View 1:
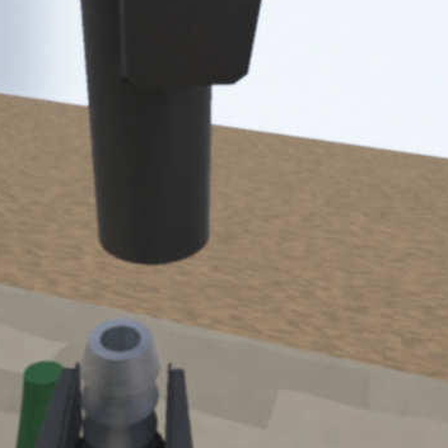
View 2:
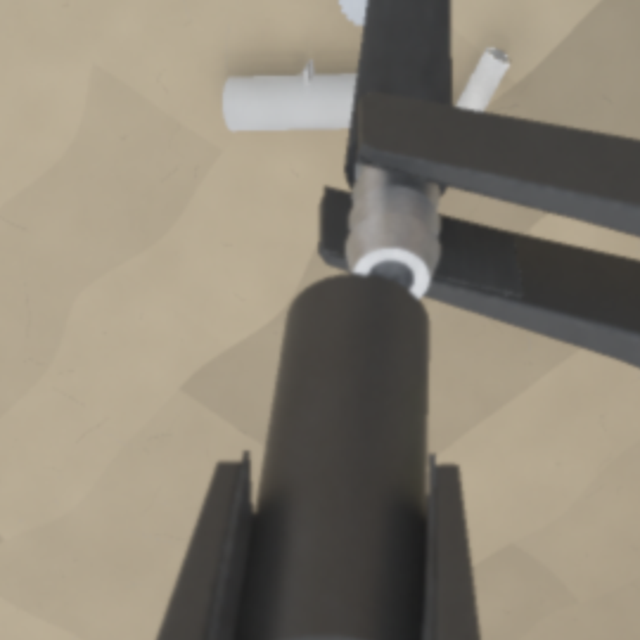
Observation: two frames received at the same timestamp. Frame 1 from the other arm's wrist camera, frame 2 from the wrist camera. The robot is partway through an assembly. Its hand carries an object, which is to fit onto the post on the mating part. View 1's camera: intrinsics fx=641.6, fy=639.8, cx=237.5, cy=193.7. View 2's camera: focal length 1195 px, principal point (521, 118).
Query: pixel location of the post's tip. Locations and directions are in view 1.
(120, 338)
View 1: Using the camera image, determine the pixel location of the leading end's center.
(154, 234)
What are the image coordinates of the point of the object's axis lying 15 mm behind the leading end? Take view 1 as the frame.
(152, 156)
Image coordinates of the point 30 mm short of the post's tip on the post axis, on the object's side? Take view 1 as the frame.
(121, 189)
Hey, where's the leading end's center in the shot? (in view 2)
(358, 325)
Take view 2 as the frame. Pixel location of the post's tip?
(391, 278)
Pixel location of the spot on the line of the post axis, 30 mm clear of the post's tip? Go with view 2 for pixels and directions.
(381, 426)
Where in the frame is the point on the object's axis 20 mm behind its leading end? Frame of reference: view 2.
(347, 443)
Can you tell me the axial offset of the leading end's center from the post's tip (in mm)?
18.5
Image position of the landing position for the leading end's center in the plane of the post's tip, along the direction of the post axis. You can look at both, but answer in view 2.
(366, 241)
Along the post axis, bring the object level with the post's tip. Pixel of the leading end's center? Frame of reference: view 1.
(152, 319)
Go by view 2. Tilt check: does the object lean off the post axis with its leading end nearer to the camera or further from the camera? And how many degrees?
3 degrees nearer
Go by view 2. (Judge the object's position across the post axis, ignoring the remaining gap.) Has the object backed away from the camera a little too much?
No
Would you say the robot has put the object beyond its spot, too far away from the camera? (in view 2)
No
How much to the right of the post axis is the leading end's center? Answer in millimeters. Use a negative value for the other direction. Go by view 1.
5.6
